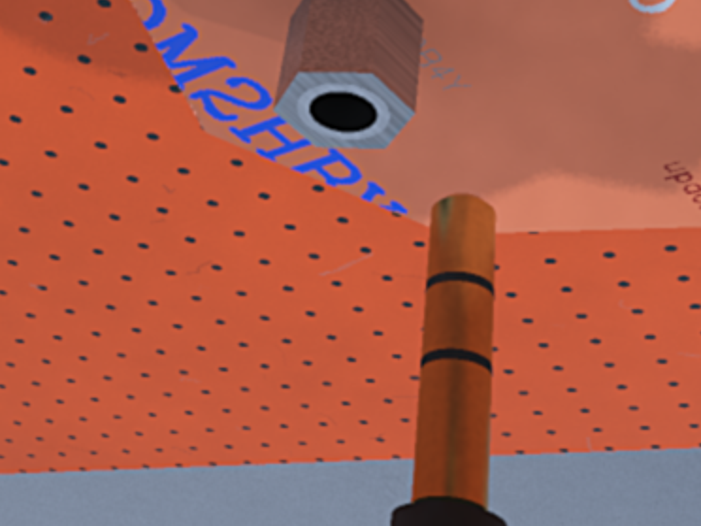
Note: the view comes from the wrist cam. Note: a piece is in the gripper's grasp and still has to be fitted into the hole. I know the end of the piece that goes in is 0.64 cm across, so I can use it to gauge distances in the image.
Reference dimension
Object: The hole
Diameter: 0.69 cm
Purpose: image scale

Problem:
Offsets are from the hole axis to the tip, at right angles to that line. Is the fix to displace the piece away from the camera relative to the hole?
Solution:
No
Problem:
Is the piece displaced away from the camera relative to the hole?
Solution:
Yes
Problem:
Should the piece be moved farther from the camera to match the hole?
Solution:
No
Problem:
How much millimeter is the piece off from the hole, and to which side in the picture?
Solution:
12.7 mm to the right
